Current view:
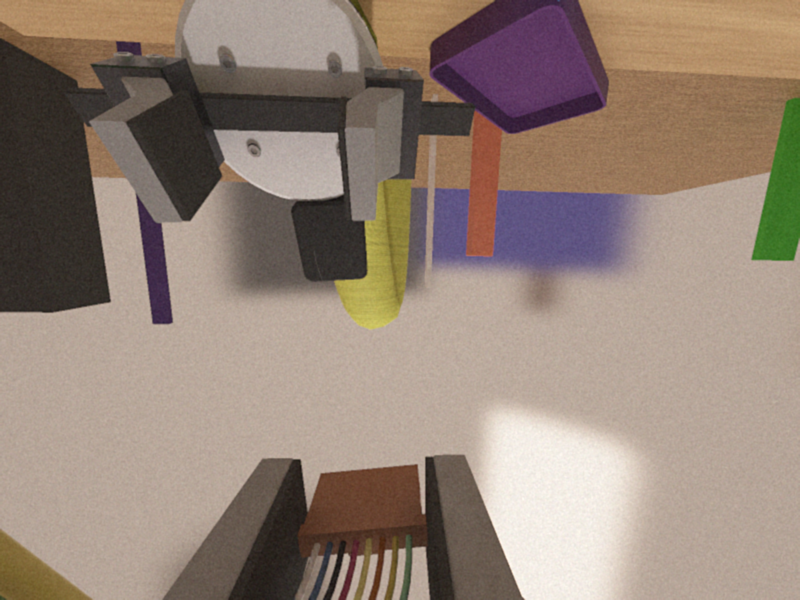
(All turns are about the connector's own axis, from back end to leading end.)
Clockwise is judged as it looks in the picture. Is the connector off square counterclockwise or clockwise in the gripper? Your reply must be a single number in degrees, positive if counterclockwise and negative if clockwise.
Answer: 5

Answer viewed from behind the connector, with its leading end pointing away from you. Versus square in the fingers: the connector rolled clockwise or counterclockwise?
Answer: Counterclockwise
